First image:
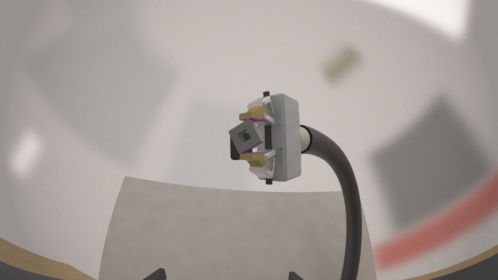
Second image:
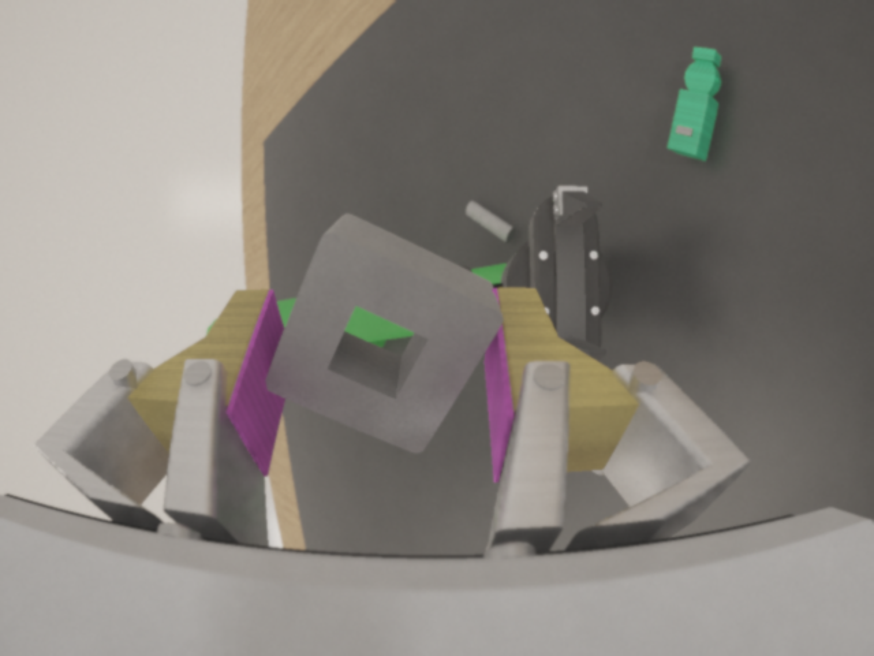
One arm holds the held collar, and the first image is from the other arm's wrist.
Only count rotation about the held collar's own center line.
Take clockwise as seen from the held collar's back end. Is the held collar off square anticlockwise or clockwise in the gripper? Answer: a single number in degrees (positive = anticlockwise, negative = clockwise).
-27
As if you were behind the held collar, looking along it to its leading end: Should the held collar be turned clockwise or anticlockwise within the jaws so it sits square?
Anticlockwise
